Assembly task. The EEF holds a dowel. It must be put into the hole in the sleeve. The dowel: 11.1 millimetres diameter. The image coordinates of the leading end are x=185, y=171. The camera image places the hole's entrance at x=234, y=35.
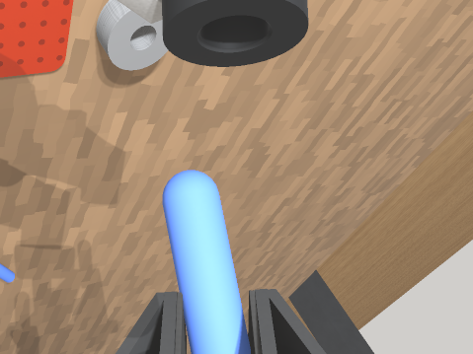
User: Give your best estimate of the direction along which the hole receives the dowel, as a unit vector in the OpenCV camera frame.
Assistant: [-0.02, -1.00, 0.10]
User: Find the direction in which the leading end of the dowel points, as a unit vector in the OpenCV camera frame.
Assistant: [-0.18, -0.98, 0.10]
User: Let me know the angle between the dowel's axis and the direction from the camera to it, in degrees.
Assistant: 75 degrees
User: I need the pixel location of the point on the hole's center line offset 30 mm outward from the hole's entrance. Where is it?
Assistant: x=240, y=184
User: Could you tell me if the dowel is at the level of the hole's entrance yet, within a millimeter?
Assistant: No
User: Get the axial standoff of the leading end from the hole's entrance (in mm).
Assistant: 26.9 mm
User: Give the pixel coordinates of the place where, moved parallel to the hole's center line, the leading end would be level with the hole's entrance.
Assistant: x=181, y=39
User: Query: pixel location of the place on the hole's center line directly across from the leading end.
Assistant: x=239, y=169
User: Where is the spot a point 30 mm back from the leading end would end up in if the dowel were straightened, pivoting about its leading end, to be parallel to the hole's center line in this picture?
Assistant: x=189, y=327
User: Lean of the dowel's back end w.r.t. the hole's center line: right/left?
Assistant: Right
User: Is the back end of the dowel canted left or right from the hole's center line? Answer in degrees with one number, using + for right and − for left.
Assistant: 9
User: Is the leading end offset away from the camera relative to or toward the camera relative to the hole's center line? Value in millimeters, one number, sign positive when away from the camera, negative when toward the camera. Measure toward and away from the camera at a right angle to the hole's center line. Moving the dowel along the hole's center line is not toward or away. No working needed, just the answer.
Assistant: 0.1
